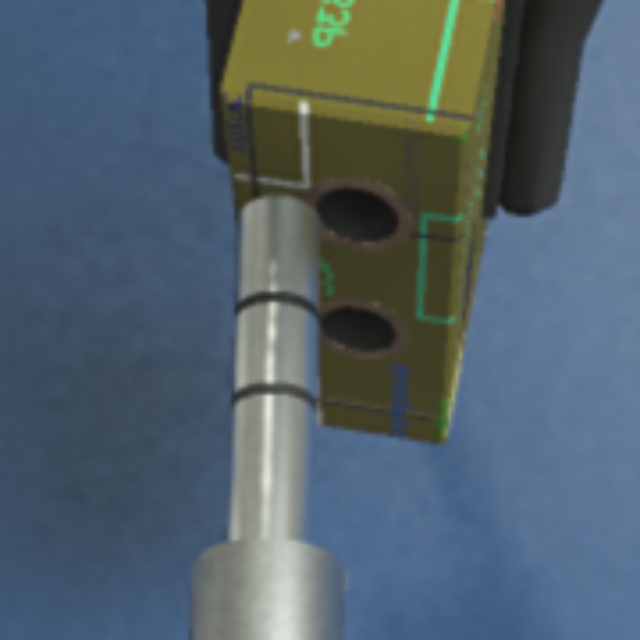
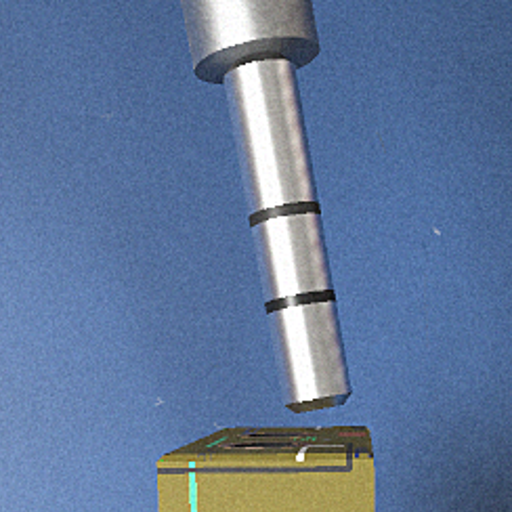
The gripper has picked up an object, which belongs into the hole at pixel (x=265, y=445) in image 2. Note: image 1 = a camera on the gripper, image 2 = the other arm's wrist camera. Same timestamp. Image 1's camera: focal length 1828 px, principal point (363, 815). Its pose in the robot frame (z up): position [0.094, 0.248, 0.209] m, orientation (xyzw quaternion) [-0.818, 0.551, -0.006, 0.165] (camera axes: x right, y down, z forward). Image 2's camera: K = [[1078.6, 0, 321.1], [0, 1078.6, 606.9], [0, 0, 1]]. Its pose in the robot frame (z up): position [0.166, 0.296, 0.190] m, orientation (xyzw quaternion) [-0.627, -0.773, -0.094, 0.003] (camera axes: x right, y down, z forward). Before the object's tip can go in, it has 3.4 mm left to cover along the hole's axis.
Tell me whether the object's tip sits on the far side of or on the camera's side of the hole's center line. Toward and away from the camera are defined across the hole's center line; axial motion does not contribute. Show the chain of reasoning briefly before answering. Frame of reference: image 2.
Image 2: leading end at (319, 409), hole at (265, 445)
Image 1: leading end at (280, 211), hole at (357, 215)
Let g be the gap along the axis, d the offset away from image 2's camera, and s the offset to the right in image 2
s ≈ 5.1 mm
In image 2 it looks 3.2 mm out along the axis: 1.0 g + 0.07 d = 3.2
In image 1 it looks 1.1 mm out along the axis: 0.81 g + 0.58 d + 0.12 s = 1.1
Solving: g = 3.5 mm, d = -4.0 mm
Answer: Camera's side

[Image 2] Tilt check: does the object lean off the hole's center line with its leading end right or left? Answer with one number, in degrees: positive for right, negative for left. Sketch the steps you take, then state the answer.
Leading end at (319, 409)
30 mm back along its center line: (257, 61)
If it were straight, that would be at (315, 51)
The difference has a component of 58.1 px left
At about 11.67 px/mm, that's 58.1 / 11.67 = 5.0 mm
Its back end leans asin(5.0 / 30) = 10° that way, so its leading end points right
Answer: 10

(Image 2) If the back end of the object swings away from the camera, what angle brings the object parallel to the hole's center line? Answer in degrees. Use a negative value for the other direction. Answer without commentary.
-3
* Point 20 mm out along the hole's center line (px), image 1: (308, 434)
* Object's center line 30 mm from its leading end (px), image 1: (269, 571)
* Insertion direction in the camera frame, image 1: [0.18, -0.93, 0.32]
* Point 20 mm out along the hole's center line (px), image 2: (260, 224)
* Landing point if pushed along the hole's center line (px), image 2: (320, 447)
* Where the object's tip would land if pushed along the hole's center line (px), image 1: (288, 174)

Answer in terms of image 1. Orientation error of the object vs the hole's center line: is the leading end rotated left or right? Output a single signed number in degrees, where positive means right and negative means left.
-10
